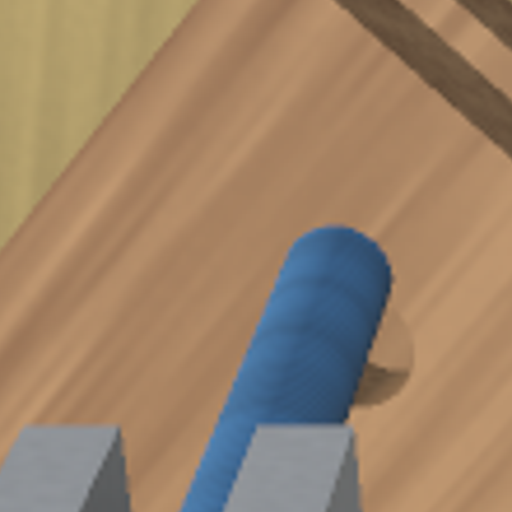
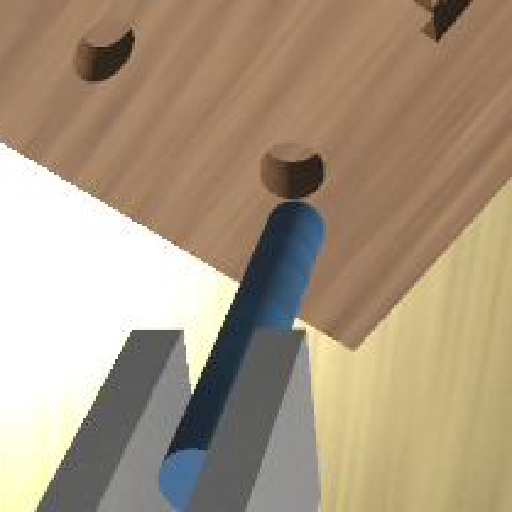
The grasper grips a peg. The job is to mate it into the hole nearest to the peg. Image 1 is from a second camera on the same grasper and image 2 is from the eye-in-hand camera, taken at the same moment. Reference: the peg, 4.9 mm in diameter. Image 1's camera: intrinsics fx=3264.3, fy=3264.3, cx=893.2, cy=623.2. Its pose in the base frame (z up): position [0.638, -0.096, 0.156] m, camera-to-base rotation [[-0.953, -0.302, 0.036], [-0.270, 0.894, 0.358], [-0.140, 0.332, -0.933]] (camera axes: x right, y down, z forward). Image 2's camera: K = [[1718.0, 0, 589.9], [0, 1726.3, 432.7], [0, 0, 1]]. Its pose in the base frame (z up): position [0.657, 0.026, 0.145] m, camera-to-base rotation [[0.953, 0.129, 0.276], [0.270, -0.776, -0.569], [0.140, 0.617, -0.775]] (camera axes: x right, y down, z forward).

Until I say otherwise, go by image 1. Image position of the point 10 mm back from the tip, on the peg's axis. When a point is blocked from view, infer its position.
(303, 368)

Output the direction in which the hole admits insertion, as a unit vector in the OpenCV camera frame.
[0.14, -0.33, 0.93]

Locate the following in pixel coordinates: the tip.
(338, 276)

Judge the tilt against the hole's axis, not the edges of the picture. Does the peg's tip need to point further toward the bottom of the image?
Yes

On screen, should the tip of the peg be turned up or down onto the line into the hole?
down

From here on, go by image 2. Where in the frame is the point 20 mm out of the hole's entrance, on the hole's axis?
(293, 303)

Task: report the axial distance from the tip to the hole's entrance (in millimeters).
2.4

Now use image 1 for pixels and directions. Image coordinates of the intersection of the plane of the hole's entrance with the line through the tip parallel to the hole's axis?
(354, 263)

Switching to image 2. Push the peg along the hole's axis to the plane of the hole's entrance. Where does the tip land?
(295, 212)

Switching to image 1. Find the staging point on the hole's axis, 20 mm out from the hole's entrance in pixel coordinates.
(211, 475)

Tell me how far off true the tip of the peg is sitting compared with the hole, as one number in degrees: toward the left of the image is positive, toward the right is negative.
8°

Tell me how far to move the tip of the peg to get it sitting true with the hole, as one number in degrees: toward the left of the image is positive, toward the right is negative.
-8°

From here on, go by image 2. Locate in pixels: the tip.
(296, 227)

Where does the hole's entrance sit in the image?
(292, 171)

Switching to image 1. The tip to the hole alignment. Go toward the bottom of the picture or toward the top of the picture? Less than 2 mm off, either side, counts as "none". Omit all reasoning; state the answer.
down

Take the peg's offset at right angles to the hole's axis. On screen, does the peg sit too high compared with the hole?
Yes

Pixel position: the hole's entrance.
(356, 349)

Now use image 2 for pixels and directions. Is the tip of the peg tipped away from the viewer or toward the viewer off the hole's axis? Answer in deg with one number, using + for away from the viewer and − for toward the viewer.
9

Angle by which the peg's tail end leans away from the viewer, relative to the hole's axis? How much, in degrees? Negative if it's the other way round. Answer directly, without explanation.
-9
